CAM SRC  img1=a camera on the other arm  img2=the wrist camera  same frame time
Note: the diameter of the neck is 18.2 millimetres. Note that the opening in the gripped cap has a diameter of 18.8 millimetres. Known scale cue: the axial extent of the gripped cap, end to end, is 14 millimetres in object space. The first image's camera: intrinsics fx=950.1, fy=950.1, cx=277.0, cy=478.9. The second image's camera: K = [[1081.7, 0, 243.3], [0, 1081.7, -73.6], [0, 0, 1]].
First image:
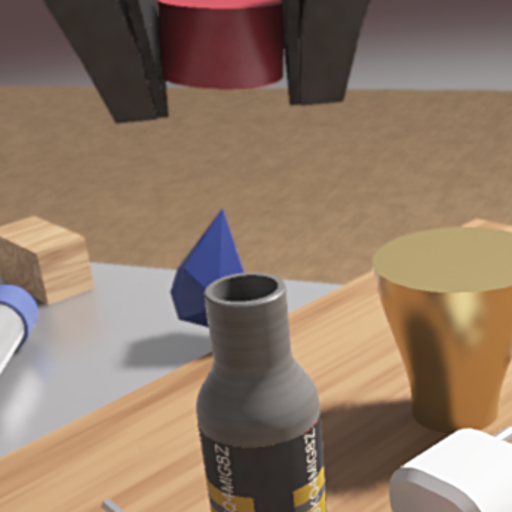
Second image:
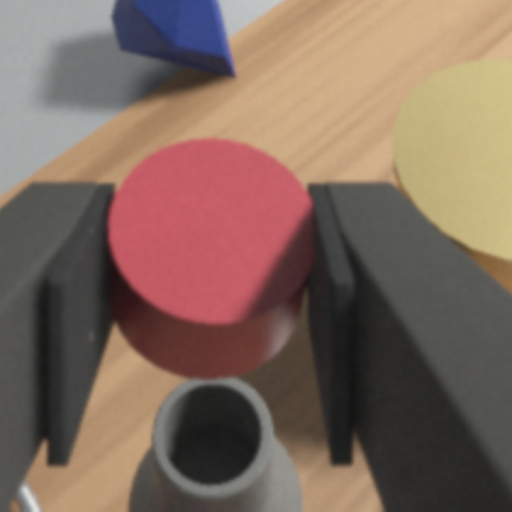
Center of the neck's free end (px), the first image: (244, 288)
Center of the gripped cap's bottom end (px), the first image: (222, 76)
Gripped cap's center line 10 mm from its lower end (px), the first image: (221, 20)
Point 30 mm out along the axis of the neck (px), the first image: (230, 150)
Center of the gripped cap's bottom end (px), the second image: (205, 285)
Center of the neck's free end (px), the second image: (212, 433)
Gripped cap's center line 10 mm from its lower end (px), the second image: (211, 241)
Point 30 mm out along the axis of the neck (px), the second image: (207, 339)
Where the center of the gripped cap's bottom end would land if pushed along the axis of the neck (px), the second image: (212, 433)
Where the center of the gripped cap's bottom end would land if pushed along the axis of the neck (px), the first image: (245, 288)
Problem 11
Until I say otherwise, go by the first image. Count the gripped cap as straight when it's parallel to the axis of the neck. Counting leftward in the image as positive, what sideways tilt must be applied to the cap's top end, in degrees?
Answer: 5.8°
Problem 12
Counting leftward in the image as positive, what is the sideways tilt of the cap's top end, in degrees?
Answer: -5.8°
